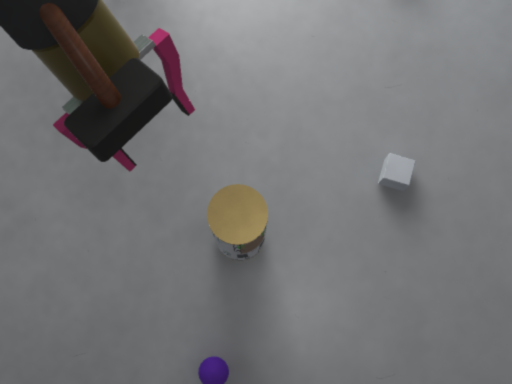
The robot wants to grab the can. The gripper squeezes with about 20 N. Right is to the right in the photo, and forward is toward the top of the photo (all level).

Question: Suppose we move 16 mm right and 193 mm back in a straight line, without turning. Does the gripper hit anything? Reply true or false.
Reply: false
